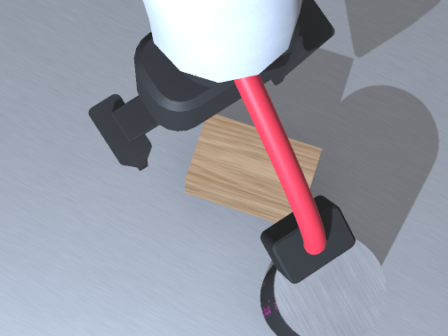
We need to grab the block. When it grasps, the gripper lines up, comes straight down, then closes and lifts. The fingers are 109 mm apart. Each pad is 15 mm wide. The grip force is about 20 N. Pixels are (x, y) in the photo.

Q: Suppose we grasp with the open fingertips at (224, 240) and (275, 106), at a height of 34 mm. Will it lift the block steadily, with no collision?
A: Yes.
